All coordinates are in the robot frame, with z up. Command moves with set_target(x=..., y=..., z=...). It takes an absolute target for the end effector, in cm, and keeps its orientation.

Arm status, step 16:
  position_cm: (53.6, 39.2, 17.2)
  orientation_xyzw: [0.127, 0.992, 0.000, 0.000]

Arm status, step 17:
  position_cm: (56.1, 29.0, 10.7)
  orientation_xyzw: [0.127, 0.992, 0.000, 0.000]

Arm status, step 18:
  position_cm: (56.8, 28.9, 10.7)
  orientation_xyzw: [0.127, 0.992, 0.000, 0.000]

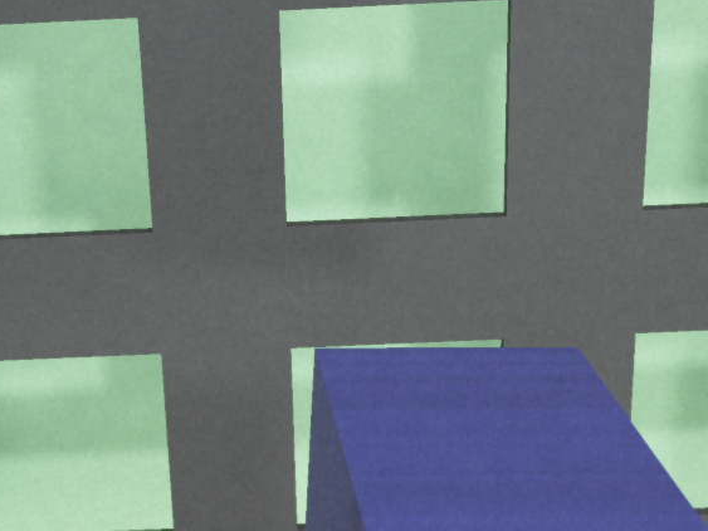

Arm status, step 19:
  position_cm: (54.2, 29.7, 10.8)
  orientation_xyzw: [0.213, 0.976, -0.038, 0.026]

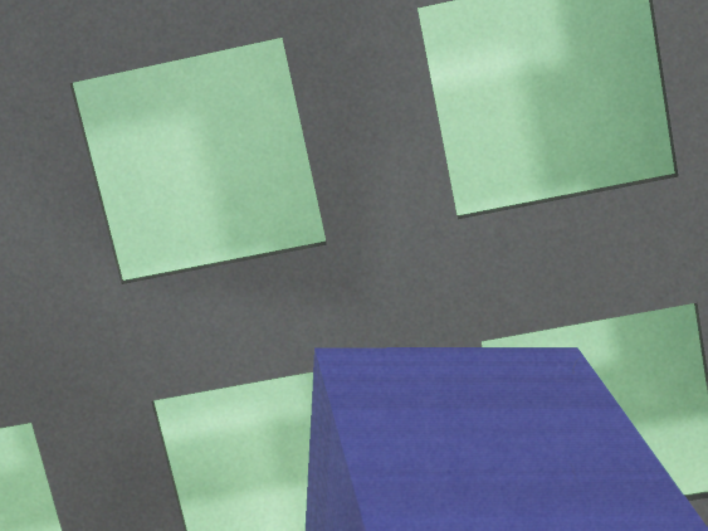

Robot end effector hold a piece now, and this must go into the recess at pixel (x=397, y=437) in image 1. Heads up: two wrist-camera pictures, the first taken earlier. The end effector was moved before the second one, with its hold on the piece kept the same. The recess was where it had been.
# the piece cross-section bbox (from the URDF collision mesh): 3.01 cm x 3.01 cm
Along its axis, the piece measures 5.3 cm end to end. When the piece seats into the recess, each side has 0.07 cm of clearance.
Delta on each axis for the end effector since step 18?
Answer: (-2.6, 0.8, 0.1)
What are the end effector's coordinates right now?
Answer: (54.2, 29.7, 10.8)
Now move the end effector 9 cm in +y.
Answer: set_target(x=54.2, y=38.7, z=10.8)
